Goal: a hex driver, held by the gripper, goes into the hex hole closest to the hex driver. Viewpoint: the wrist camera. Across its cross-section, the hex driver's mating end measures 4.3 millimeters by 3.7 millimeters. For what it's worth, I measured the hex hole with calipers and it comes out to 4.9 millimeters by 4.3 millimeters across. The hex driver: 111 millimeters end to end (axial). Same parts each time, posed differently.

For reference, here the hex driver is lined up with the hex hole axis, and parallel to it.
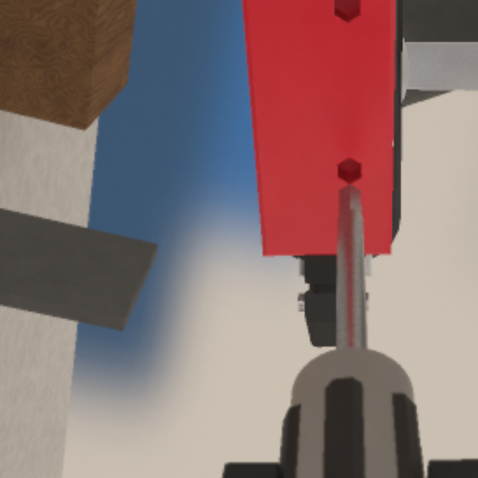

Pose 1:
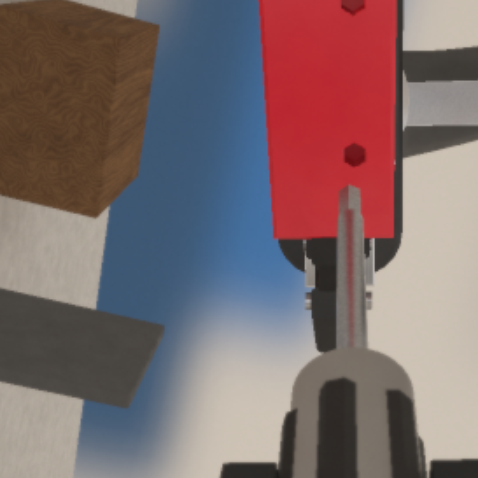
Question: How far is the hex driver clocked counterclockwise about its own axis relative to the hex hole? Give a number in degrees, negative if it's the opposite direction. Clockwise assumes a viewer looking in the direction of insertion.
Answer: 6

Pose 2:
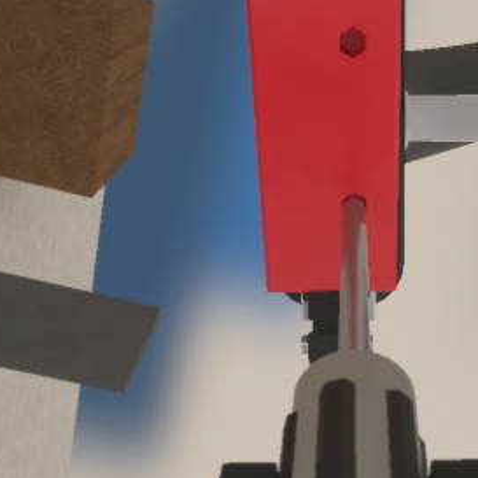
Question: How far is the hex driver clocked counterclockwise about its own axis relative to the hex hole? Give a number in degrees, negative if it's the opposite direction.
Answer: 7
